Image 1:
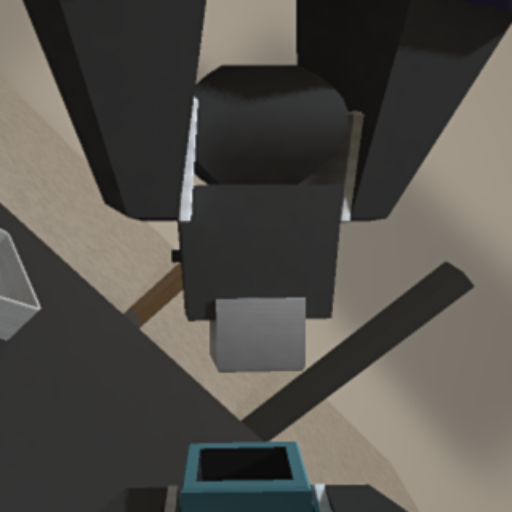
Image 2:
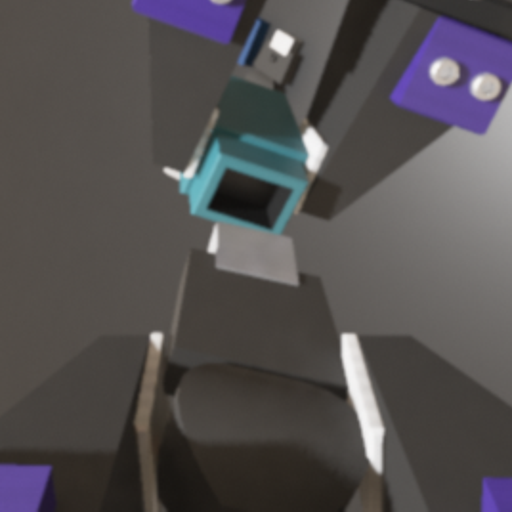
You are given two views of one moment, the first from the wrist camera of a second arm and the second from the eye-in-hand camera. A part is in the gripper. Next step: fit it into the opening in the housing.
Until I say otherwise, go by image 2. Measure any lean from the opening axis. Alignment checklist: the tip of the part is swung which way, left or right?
right
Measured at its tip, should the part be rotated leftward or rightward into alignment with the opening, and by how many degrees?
Leftward, 5°
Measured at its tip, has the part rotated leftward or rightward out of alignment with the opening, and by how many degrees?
Rightward, 5°
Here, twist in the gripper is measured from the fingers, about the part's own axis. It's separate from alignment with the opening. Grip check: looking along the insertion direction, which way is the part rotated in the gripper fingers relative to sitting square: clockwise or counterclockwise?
Clockwise
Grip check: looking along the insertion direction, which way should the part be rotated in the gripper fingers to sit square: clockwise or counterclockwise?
Counterclockwise
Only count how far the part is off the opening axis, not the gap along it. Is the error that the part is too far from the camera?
No
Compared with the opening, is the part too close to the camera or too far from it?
Too close
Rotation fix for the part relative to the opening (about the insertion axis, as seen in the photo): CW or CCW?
CW
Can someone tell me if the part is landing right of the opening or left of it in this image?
It's landing left of it.
